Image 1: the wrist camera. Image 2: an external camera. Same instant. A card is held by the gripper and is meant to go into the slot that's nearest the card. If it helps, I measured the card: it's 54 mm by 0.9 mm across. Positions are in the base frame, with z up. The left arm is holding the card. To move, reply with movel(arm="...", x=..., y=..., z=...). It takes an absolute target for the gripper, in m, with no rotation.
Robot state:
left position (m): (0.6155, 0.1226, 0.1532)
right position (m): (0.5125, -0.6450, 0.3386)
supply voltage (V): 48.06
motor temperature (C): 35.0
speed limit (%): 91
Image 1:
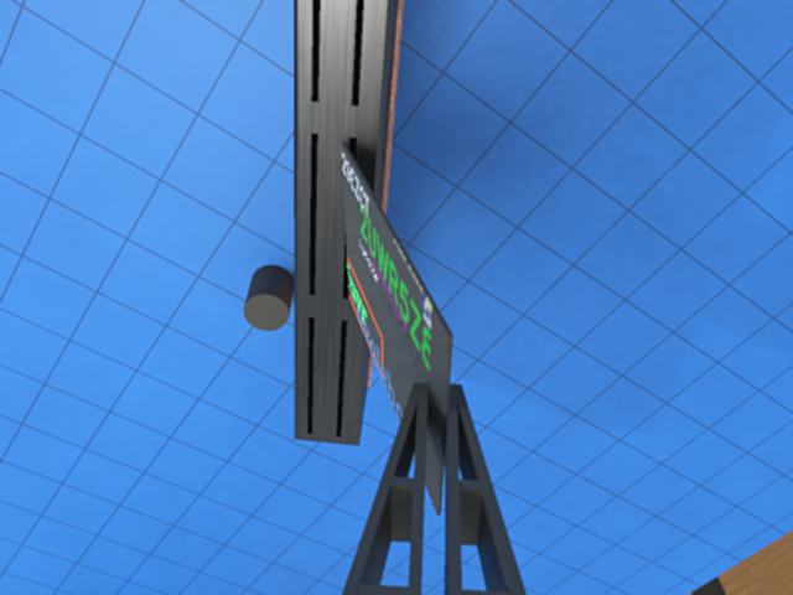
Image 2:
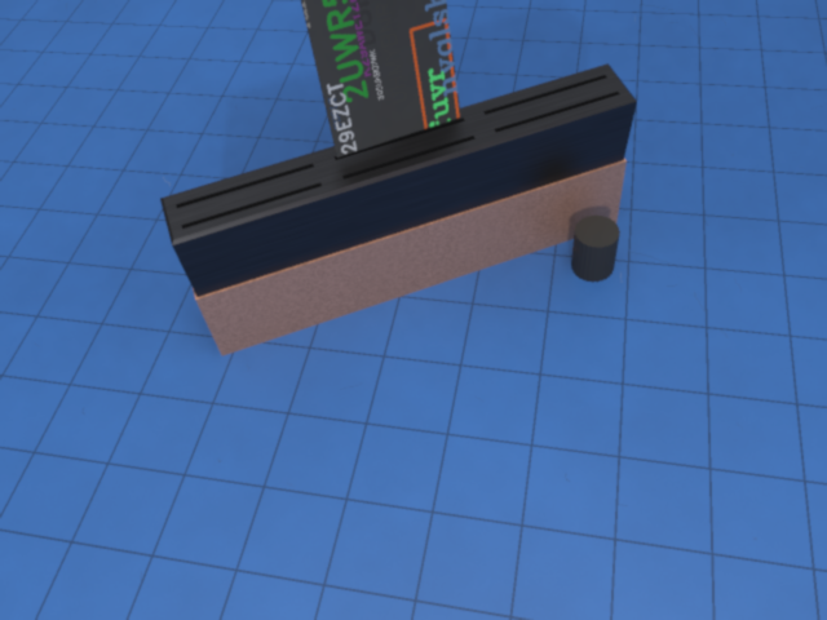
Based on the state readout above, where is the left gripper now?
(0.6155, 0.1226, 0.1532)
